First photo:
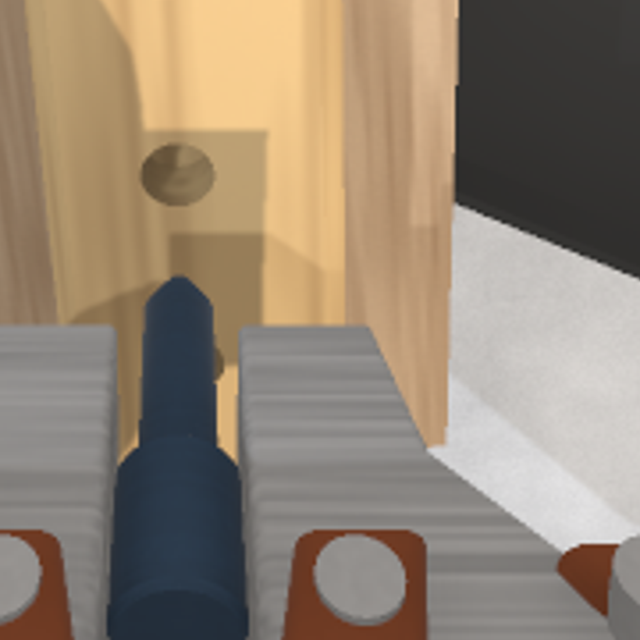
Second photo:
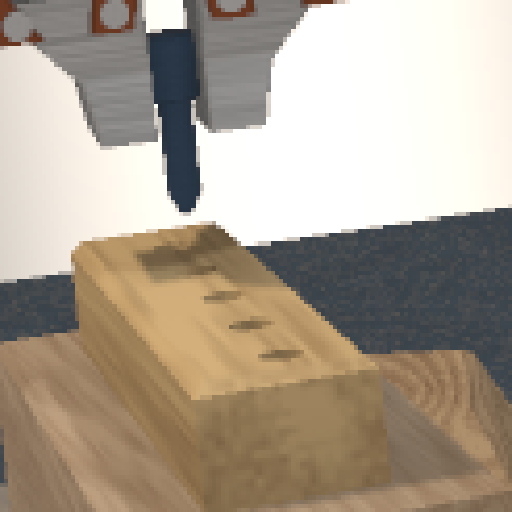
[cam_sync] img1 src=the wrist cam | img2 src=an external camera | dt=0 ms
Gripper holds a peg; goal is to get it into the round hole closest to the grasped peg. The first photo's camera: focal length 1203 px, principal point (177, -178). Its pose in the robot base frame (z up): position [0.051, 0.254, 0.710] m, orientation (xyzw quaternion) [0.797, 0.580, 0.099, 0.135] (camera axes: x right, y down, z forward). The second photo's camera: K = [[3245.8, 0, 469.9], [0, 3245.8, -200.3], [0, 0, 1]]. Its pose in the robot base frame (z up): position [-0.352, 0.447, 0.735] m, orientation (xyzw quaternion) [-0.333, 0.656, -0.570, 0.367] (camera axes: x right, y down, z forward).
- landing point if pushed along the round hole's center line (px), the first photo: (178, 215)
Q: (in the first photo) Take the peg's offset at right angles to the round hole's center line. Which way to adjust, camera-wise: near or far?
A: Near.
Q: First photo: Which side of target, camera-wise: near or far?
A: Far.
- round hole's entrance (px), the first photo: (177, 175)
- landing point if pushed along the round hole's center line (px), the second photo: (192, 265)
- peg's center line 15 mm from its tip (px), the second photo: (176, 120)
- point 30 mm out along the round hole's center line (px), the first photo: (177, 467)
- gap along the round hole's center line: 8.6 mm
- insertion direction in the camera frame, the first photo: [0.00, -0.33, 0.94]
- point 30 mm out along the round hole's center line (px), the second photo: (176, 84)
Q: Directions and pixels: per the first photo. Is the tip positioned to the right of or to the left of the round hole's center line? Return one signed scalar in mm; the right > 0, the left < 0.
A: 0.1
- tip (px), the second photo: (186, 212)
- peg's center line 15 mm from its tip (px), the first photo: (178, 436)
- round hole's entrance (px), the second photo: (196, 270)
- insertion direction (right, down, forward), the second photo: [0.10, 0.99, 0.08]
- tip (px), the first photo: (178, 284)
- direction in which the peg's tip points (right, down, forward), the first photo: [0.00, -0.33, 0.94]
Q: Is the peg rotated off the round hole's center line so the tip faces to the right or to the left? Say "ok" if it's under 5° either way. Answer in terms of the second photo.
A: ok
